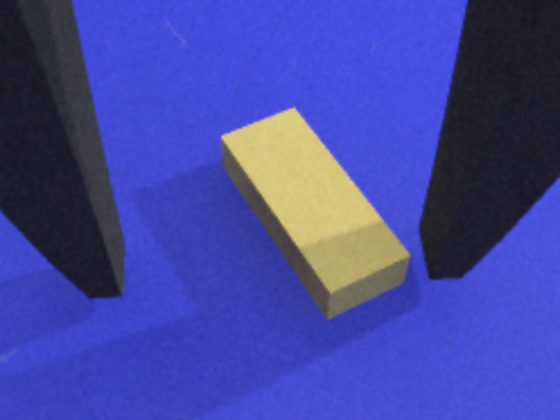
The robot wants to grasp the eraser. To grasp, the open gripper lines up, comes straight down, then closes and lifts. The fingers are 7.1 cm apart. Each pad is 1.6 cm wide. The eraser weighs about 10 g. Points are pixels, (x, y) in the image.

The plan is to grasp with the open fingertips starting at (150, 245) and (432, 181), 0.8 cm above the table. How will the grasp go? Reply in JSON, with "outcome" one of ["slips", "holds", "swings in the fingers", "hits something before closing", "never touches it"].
{"outcome": "holds"}
